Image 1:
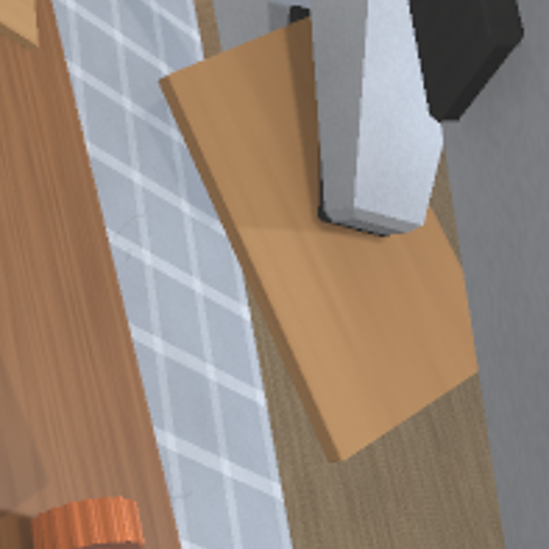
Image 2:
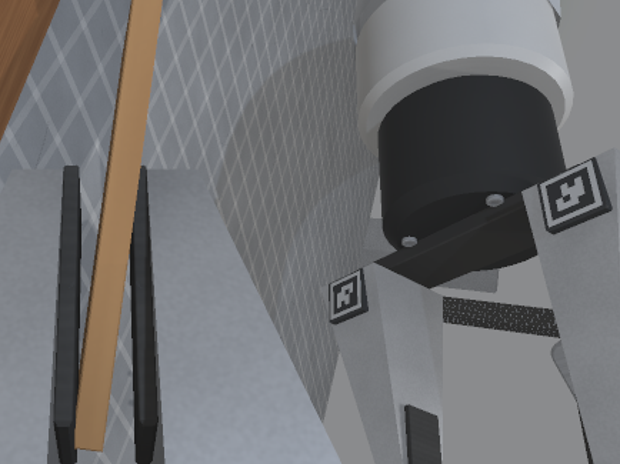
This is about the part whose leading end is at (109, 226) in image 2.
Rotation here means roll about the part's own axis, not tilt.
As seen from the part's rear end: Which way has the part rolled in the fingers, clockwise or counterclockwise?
clockwise
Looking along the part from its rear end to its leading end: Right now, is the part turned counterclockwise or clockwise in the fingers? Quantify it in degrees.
8° clockwise
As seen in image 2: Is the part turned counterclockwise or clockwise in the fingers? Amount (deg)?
8° clockwise
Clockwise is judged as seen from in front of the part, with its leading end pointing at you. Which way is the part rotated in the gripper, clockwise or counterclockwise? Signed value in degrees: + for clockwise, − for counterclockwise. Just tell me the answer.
-8
